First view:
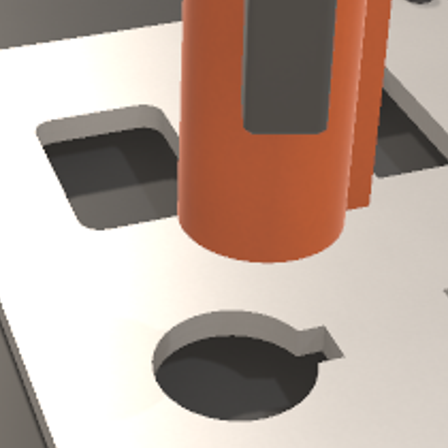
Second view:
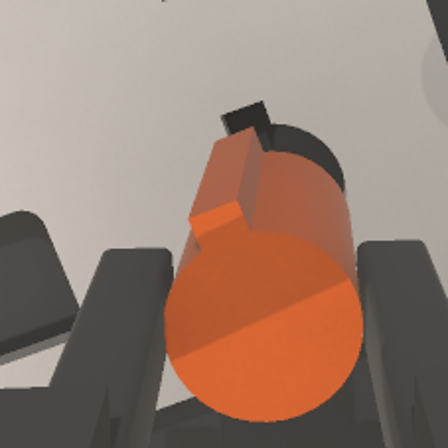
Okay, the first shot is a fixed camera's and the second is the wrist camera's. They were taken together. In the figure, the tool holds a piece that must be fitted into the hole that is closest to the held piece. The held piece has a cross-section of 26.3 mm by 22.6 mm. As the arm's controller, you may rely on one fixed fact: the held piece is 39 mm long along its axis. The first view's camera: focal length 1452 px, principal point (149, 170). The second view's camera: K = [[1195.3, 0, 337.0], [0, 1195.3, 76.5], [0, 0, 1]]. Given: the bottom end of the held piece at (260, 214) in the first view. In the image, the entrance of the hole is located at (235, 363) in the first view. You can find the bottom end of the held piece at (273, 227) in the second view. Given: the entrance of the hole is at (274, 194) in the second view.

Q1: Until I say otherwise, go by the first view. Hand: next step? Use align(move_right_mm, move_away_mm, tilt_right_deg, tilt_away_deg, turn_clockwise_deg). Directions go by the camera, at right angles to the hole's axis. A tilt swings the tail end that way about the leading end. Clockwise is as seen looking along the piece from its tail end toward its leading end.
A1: align(-2.7, -0.4, -1, -2, 2)
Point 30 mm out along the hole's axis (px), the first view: (241, 193)
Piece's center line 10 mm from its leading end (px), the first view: (264, 151)
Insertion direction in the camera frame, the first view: [0.00, 0.83, 0.56]
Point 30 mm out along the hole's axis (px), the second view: (275, 252)
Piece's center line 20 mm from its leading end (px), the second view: (268, 272)
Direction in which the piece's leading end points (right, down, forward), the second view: [-0.02, -0.17, 0.99]
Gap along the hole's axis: 26.4 mm
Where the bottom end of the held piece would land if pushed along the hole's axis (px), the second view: (272, 178)
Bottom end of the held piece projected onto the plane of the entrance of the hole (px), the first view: (253, 362)
